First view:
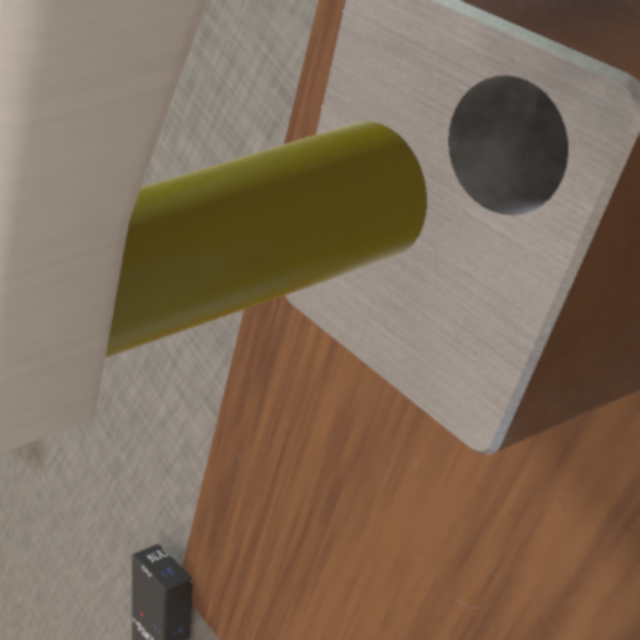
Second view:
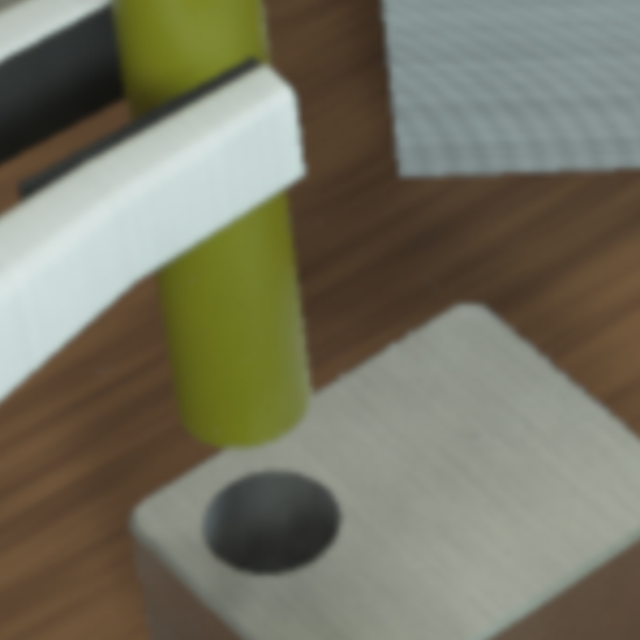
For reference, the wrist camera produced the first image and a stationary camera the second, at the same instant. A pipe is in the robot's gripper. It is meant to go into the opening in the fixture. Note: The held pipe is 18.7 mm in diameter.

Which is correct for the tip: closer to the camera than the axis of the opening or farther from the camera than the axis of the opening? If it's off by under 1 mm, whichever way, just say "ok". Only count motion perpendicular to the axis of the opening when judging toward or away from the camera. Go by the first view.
Closer
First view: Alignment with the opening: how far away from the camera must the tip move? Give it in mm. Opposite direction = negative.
1.6
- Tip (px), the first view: (372, 191)
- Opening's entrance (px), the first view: (504, 146)
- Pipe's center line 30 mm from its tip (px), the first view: (184, 252)
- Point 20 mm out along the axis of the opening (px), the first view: (394, 182)
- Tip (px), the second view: (243, 398)
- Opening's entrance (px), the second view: (271, 522)
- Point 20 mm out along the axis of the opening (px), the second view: (258, 427)
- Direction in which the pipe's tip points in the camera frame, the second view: [0.08, 0.65, 0.75]
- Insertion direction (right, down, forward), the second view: [0.08, 0.65, 0.75]
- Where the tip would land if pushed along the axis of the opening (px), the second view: (260, 520)
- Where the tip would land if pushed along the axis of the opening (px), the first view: (514, 145)
